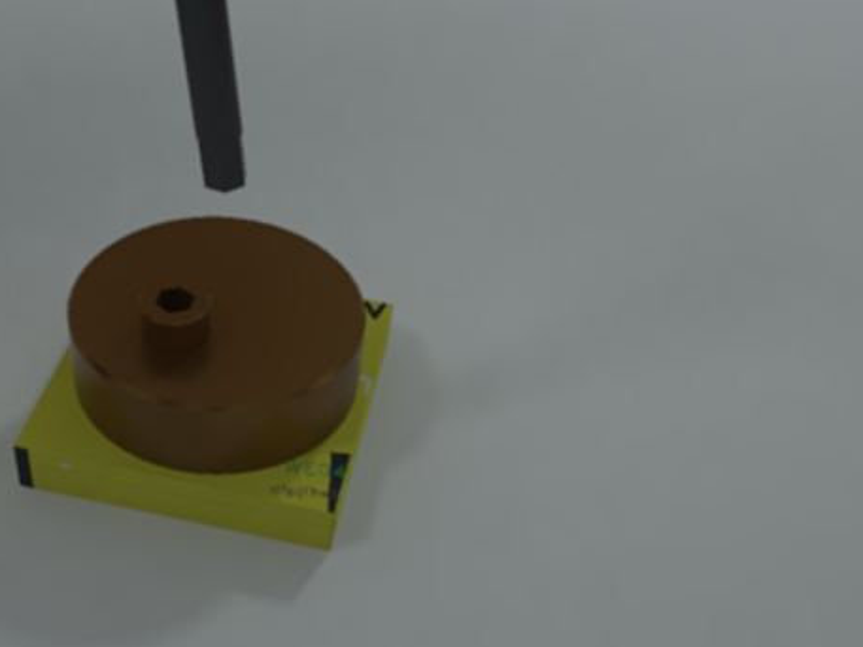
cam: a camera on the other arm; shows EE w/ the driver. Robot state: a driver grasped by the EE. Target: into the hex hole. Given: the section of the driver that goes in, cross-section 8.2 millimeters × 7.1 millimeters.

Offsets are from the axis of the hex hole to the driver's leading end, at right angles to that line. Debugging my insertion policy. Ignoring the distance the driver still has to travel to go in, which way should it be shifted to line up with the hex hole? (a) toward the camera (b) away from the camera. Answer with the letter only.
b

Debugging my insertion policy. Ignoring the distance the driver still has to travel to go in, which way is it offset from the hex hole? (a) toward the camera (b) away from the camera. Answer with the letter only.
a

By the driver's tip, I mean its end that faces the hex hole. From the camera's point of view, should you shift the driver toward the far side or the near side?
The far side

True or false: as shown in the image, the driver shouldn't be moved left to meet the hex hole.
False

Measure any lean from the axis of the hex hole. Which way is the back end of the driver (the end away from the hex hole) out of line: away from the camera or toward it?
Away from the camera

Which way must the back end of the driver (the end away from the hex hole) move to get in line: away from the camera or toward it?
Toward it

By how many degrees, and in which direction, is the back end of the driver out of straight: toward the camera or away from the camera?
3°, away from the camera

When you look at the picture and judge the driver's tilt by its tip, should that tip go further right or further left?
The tip should go further left.

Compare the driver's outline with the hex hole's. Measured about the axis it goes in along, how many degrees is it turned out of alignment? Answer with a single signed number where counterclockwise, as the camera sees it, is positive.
+12 degrees

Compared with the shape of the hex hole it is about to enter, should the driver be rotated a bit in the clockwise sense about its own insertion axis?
Yes

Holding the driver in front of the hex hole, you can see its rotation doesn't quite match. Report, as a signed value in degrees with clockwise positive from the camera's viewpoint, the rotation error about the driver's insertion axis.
-12 degrees
